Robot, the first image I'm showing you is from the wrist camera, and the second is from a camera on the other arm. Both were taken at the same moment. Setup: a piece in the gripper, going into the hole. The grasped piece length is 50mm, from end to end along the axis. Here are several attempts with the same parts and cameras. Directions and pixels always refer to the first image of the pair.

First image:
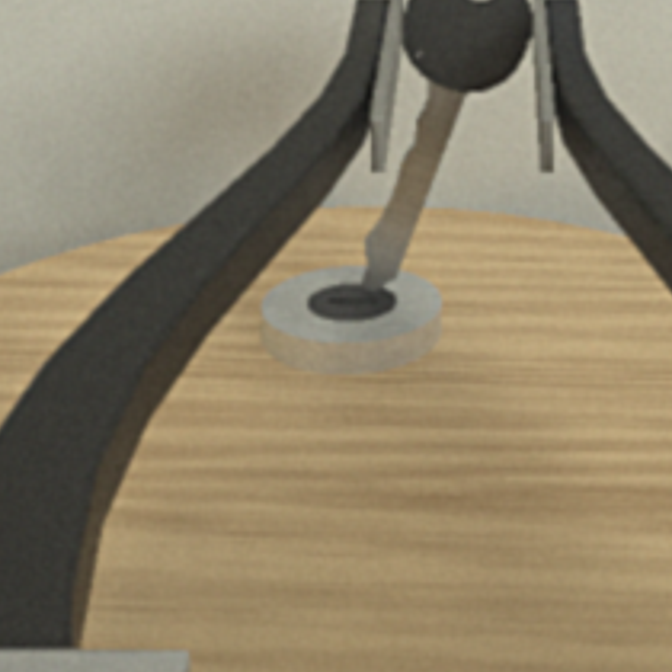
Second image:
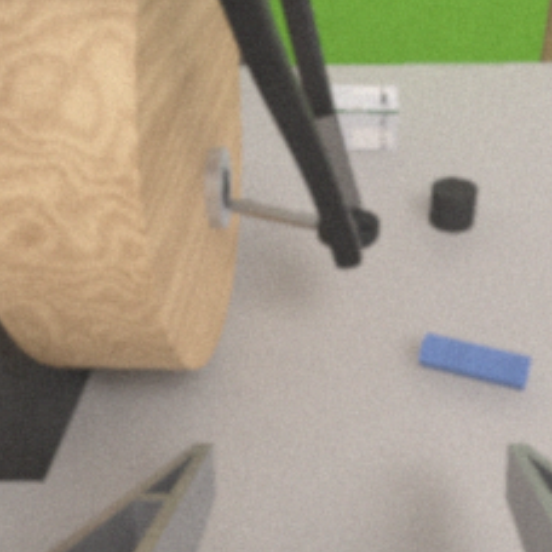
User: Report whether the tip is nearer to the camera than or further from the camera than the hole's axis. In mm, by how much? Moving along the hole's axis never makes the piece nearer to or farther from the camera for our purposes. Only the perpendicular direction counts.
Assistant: Further, 3.8 mm
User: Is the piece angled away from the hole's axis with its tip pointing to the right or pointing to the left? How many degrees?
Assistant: Left, 20°
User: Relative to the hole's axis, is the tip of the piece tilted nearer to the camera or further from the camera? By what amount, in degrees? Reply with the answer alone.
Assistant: Further, 3°
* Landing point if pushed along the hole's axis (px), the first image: [367, 289]

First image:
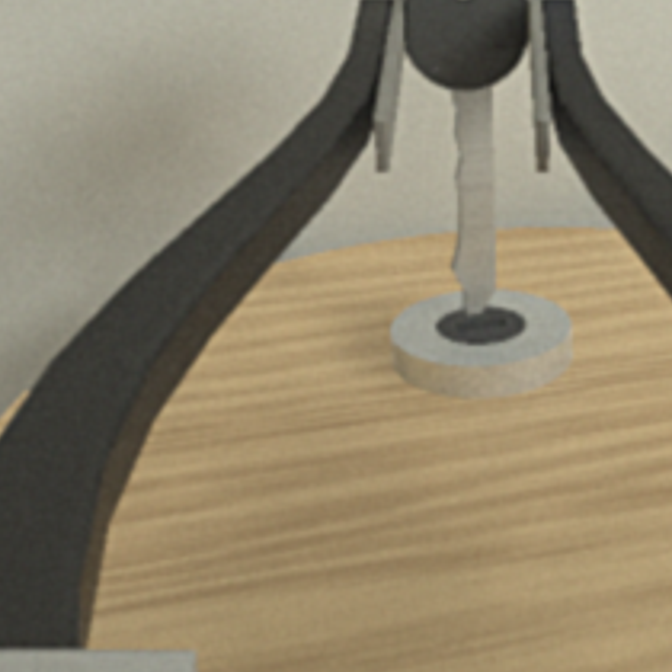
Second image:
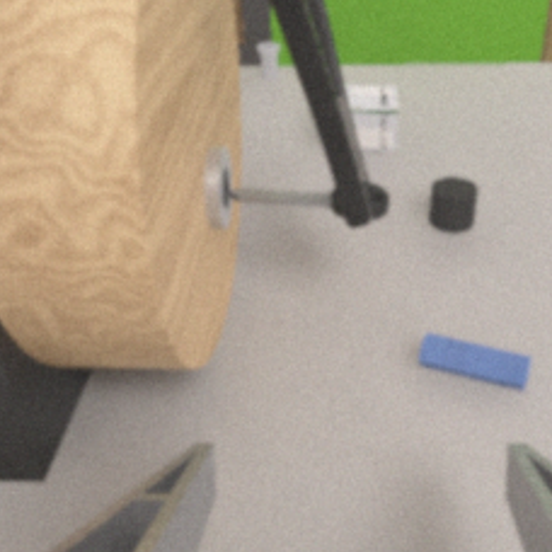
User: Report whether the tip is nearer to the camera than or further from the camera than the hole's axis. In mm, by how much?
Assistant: Further, 2.0 mm
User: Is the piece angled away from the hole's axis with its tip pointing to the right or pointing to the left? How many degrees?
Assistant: 0°
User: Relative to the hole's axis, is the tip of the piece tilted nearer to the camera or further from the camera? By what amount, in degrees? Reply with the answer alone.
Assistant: Nearer, 2°
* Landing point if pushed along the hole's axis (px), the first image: [471, 319]

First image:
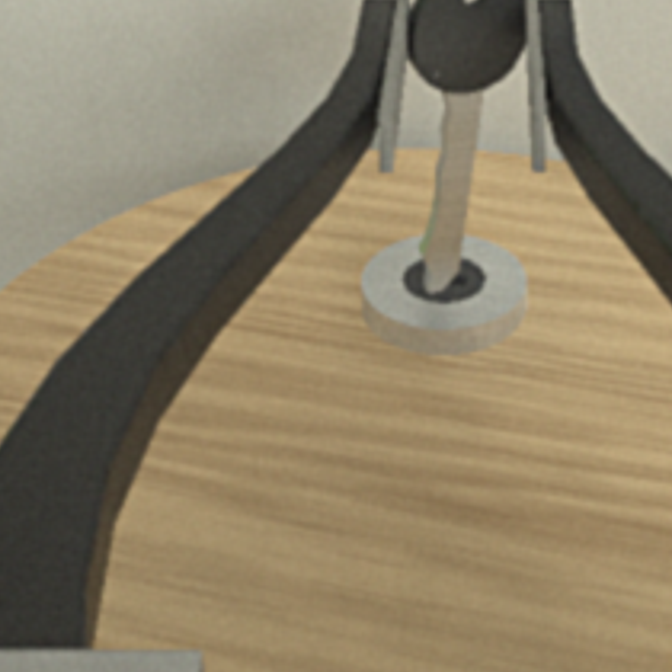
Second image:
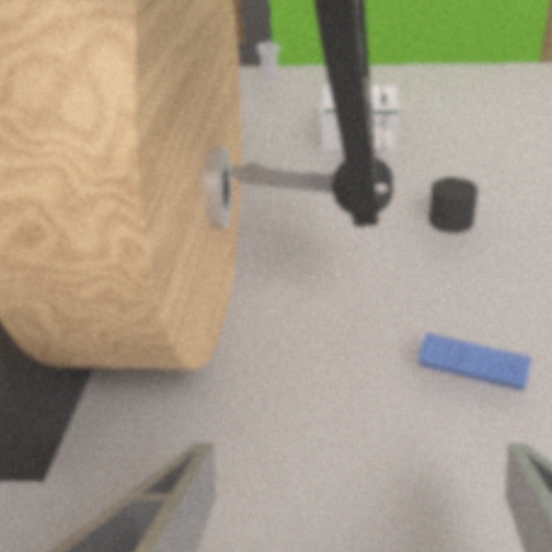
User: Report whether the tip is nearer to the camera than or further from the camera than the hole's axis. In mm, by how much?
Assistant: Nearer, 6.1 mm
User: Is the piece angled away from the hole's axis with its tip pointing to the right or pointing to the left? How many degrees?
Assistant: Left, 7°
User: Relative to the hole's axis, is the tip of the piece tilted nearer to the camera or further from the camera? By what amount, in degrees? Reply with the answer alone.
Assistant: Nearer, 2°
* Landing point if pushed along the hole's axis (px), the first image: [432, 302]

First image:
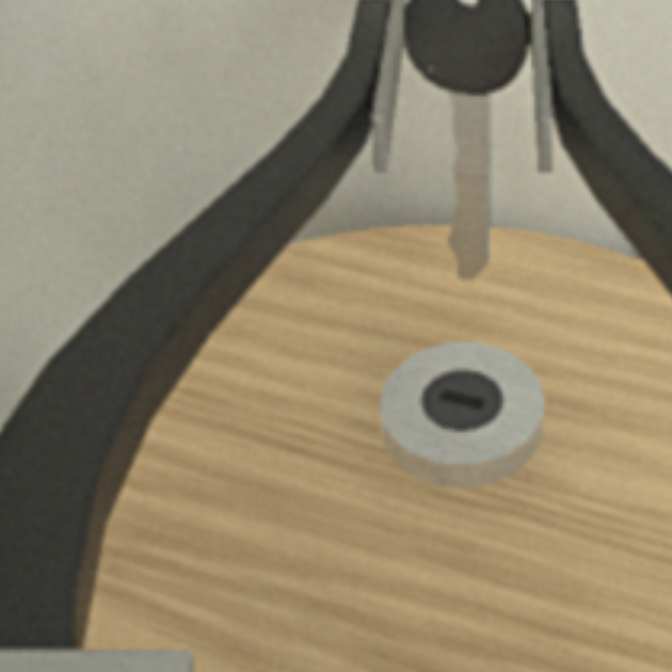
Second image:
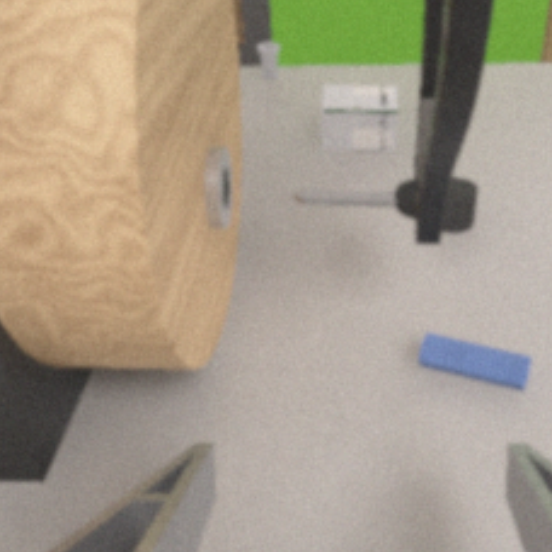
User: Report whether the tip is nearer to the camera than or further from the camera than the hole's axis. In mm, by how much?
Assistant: Further, 1.5 mm
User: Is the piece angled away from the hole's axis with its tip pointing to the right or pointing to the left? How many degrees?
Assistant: 0°
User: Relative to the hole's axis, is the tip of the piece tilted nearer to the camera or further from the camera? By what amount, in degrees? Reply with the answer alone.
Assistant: Nearer, 1°
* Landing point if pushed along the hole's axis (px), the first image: [467, 392]

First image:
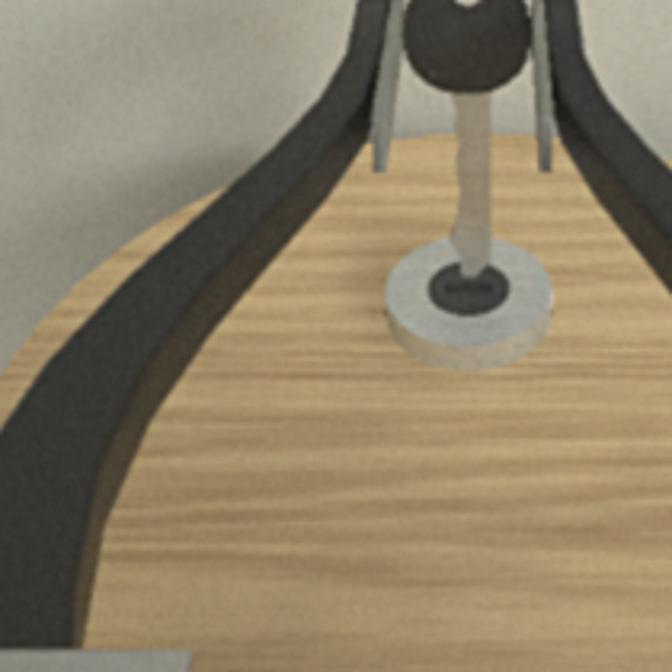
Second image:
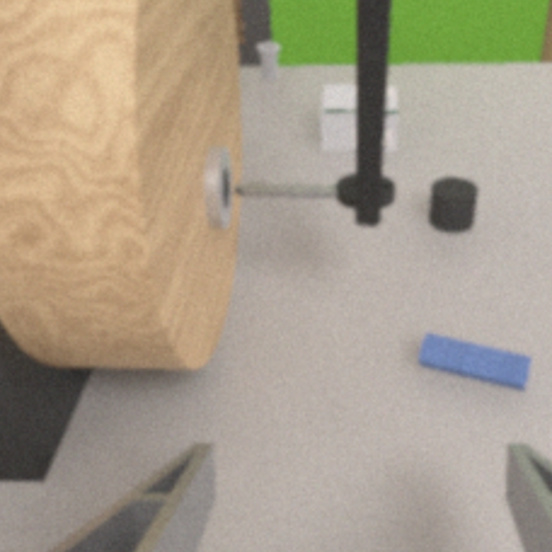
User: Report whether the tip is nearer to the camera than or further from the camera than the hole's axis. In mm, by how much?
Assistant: 0.0 mm
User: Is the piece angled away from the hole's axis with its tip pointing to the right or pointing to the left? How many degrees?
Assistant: 0°
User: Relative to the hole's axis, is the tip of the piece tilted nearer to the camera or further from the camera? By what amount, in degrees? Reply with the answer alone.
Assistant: 0°
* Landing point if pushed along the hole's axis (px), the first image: [468, 288]

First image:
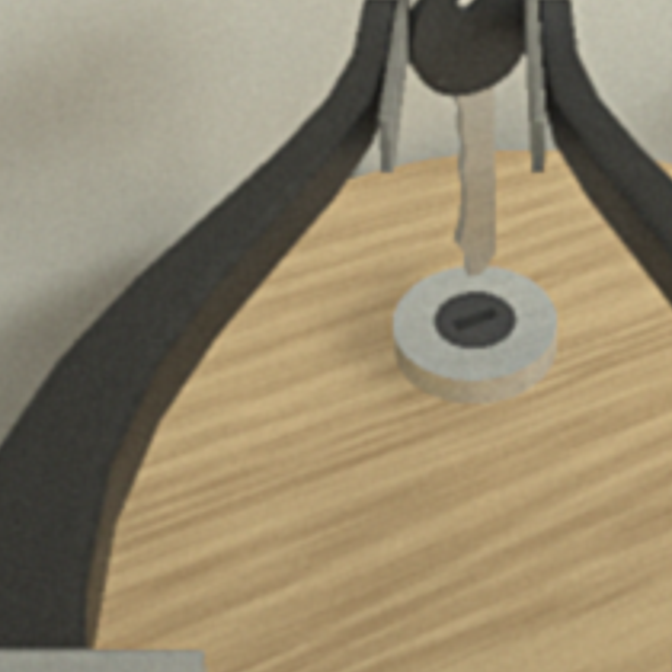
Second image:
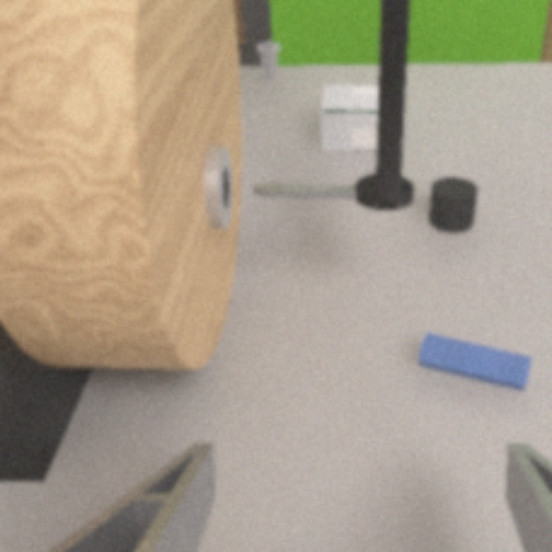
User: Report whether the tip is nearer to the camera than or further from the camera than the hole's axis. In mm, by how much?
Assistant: 0.0 mm
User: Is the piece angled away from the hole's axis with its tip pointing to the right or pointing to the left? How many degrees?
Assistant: 0°
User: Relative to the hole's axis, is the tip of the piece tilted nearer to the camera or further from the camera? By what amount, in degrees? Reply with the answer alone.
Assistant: 0°
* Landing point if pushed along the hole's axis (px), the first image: [474, 319]
